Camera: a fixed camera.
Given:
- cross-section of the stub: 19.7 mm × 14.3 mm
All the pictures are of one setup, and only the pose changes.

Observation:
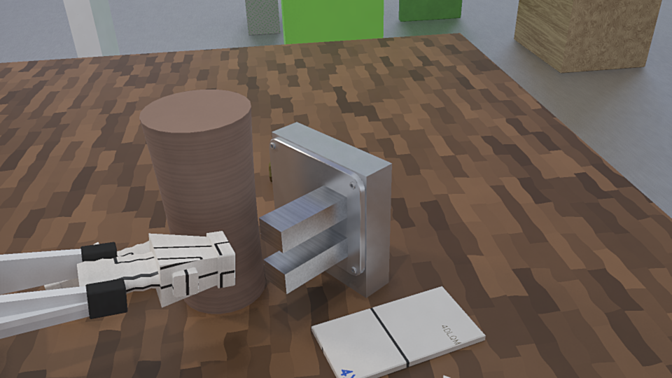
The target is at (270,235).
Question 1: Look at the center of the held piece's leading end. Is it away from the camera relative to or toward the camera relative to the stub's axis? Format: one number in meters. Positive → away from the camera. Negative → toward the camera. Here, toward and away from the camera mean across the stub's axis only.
0.000
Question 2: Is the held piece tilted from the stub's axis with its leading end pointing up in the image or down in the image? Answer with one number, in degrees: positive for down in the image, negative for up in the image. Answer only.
18
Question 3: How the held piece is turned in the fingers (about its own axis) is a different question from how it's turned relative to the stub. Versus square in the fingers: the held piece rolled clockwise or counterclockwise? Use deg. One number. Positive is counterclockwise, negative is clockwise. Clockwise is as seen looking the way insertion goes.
0
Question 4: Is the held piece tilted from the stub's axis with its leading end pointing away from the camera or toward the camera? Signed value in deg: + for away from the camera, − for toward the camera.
-9
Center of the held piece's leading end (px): (228,257)

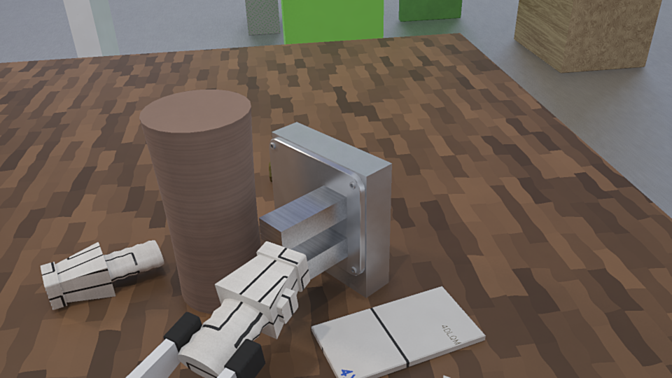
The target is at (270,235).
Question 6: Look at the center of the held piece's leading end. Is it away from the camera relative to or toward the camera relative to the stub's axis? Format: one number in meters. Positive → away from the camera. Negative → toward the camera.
-0.016
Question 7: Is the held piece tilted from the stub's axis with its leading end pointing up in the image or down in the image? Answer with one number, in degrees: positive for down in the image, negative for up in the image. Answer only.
-17
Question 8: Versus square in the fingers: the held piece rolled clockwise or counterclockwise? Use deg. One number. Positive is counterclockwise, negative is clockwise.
1
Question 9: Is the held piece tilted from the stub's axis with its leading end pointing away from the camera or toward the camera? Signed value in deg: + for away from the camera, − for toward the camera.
7
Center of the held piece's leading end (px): (288,261)

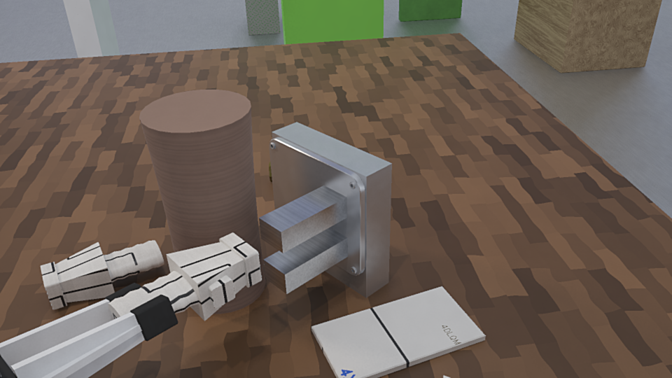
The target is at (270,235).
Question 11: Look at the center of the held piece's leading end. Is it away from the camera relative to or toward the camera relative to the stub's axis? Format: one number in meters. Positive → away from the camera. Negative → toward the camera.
0.003
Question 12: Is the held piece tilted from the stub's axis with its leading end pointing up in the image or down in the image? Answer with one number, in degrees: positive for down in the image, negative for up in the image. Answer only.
2
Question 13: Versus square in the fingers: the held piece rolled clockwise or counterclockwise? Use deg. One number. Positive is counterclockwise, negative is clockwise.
-20
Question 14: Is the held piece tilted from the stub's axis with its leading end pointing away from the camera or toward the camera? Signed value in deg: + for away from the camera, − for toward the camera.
-2
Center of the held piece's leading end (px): (247,256)

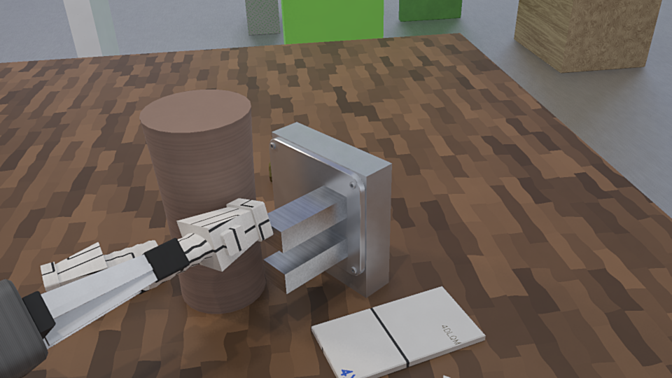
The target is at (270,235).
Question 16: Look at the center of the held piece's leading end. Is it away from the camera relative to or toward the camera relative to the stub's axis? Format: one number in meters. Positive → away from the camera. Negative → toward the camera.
0.001
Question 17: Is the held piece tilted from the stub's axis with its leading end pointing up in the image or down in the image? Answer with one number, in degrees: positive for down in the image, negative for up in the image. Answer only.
-1
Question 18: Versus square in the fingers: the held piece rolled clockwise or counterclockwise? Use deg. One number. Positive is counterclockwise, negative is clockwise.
-25
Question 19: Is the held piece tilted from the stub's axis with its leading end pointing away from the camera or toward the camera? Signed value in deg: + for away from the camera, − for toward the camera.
2
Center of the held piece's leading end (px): (255,216)

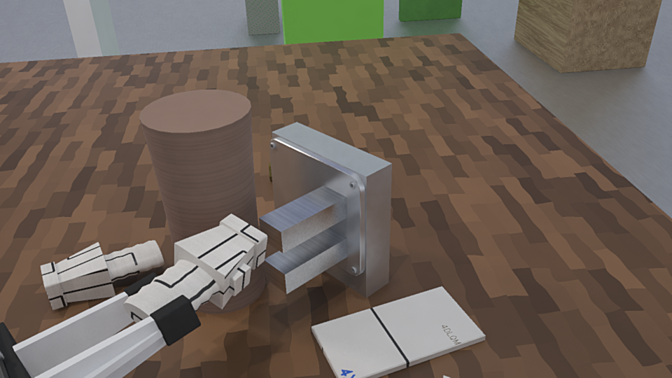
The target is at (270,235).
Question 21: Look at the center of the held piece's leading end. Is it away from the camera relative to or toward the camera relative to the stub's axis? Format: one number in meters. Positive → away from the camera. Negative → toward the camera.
-0.003
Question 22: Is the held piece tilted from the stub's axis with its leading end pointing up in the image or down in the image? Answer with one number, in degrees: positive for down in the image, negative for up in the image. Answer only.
-9
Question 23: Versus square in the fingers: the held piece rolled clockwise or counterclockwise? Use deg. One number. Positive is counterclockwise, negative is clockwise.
-29
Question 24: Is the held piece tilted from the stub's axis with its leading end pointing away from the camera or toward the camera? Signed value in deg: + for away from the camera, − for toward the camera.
11
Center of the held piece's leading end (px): (247,237)

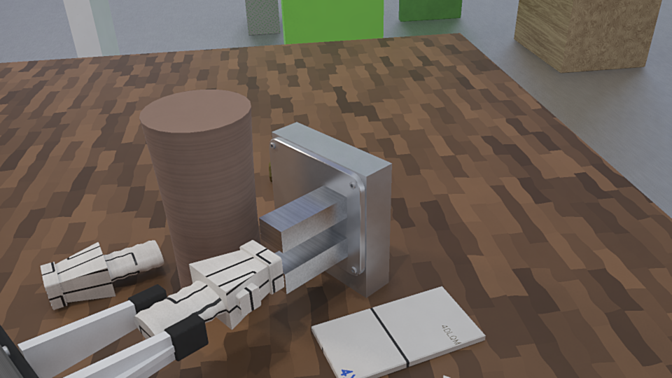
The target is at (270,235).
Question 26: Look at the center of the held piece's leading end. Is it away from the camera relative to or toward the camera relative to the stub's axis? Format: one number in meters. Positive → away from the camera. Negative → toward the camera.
-0.002
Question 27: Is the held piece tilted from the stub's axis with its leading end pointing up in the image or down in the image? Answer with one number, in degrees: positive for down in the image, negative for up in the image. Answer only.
0
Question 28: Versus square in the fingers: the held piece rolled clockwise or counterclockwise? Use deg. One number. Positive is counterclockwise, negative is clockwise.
-4
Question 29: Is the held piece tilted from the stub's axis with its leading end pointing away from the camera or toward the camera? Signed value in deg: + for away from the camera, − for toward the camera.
1
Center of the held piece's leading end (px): (268,263)

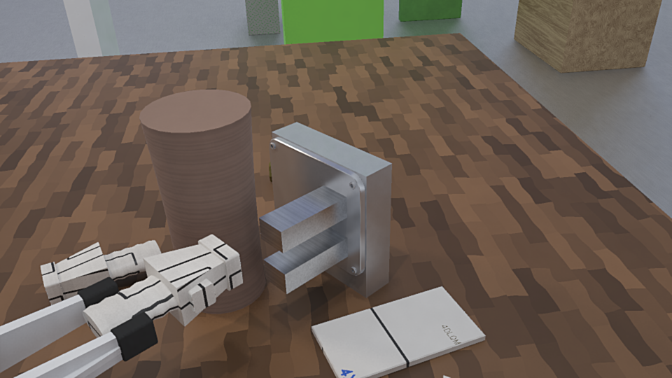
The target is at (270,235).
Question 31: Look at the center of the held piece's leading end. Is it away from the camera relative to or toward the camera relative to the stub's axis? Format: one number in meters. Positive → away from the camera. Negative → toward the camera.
0.000
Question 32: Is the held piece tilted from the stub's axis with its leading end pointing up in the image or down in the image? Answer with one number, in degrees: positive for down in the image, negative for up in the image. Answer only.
0
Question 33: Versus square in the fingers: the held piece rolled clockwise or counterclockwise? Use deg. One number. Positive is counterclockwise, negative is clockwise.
0
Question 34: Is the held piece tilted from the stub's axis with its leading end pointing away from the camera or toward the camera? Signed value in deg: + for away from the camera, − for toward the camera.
0
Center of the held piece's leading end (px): (227,258)

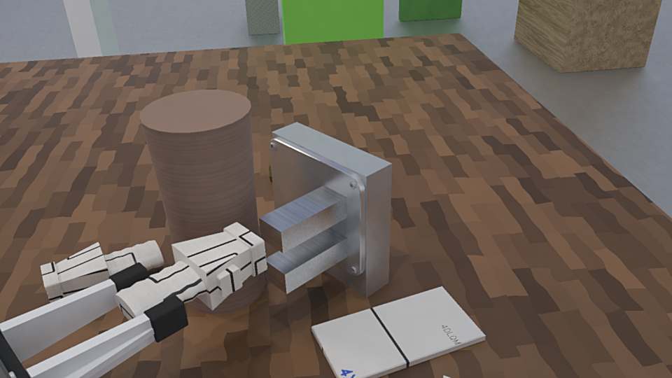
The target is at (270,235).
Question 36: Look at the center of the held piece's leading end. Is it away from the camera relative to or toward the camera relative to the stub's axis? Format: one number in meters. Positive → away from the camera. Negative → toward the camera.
0.000
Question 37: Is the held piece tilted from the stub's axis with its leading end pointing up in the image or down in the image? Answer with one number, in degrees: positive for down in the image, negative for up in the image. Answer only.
0
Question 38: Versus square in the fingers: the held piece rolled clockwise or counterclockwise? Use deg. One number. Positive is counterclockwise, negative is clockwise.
0
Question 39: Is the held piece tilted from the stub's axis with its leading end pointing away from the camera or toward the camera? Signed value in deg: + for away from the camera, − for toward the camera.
0
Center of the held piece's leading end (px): (251,245)
